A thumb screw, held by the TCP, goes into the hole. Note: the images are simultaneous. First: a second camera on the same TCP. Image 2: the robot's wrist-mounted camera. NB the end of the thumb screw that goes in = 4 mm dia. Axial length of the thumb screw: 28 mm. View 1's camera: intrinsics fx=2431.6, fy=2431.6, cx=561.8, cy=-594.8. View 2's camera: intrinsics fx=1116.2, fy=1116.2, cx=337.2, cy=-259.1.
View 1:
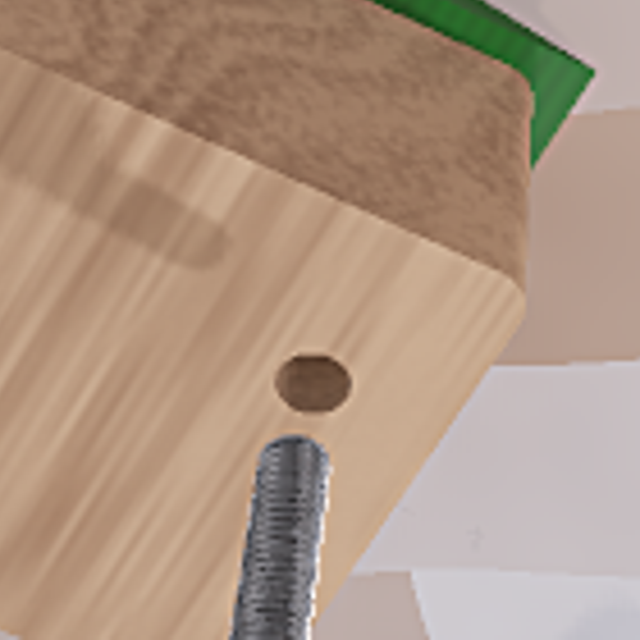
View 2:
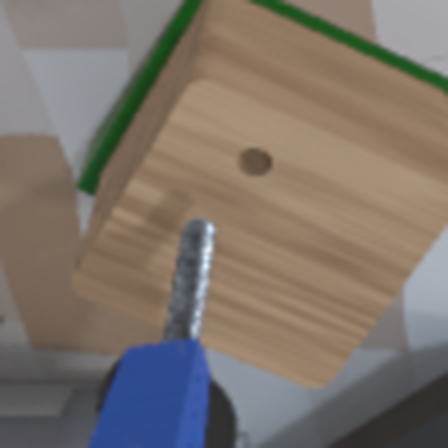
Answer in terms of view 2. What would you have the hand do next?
Move the thumb screw 5.6 mm right. Then guide it straight in.
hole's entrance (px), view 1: (313, 383)
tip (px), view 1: (294, 460)
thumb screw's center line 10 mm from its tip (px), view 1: (272, 612)
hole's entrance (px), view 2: (254, 162)
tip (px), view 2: (199, 229)
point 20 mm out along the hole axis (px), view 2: (240, 290)
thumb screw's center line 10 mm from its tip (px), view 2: (187, 299)
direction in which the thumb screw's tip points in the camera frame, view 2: [0.01, -0.35, 0.94]
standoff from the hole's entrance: 11.7 mm
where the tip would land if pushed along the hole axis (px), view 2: (210, 159)
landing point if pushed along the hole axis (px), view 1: (317, 307)
